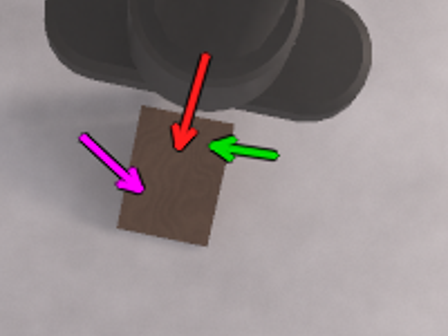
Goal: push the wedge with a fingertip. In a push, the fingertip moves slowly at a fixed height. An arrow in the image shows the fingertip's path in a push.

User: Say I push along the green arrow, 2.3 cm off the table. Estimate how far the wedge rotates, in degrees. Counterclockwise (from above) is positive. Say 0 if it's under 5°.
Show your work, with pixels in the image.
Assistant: The push goes from (274, 155) to (213, 146).
In the image, it goes mostly left.
The center of mass is at (177, 162).
The push's line passes above the center of mass.
Pushing left, above the center of mass, turns it counterclockwise.
Answer: 14
